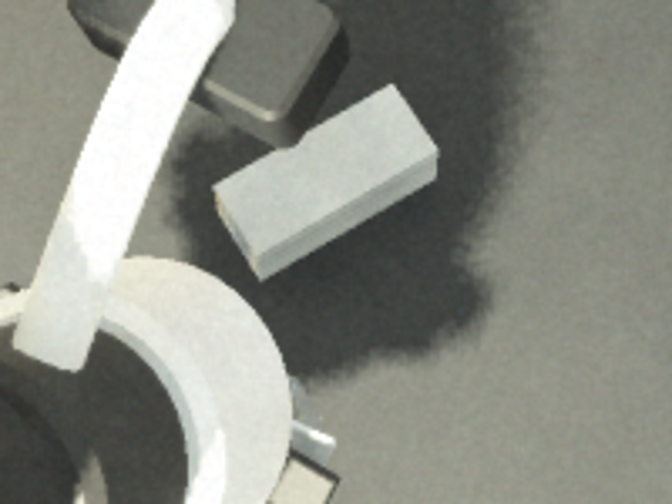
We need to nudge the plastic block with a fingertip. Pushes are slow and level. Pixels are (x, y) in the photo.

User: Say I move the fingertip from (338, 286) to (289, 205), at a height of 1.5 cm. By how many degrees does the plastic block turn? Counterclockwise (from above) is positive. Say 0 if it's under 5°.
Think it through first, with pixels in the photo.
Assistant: In the photo, it goes mostly up.
The center of mass is at (326, 182). Projected to the push's height, it's at (326, 177).
The push's line passes left of the center of mass.
Pushing up, left of the center of mass, turns it clockwise.
Answer: -35
